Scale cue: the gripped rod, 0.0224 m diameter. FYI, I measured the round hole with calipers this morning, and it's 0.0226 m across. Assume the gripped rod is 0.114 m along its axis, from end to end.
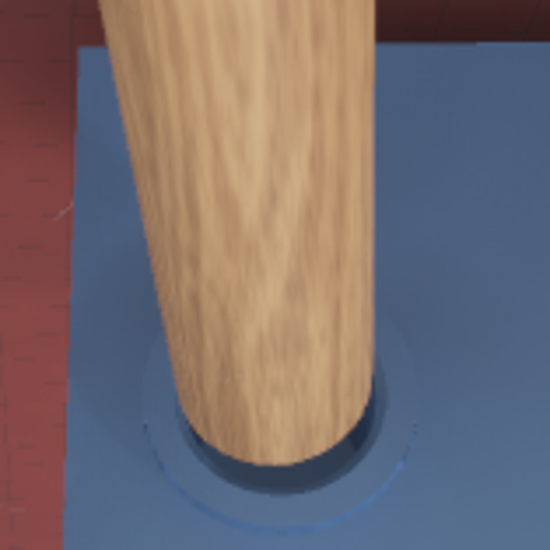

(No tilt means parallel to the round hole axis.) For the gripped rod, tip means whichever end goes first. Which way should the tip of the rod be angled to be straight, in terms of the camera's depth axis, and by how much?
Away from the camera, 3°

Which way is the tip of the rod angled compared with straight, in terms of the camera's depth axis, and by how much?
Toward the camera, 3°

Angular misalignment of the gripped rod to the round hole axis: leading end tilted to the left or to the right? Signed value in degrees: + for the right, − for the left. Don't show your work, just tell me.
3

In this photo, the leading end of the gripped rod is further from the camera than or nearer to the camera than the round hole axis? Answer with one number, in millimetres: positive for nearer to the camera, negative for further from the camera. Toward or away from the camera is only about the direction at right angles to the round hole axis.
0

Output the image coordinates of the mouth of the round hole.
(280, 393)

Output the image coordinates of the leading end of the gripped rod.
(273, 373)

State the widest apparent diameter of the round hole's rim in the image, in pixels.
193

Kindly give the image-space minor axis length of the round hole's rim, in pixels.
179

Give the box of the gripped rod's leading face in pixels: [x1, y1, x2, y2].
[176, 286, 371, 464]

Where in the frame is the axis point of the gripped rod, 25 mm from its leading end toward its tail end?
(263, 271)

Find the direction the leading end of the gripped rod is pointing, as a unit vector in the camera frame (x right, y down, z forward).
[0.07, 0.48, 0.87]

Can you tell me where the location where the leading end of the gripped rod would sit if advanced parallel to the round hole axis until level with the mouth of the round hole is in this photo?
(273, 395)

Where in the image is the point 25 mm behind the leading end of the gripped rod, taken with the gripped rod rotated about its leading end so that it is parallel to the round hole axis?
(275, 283)
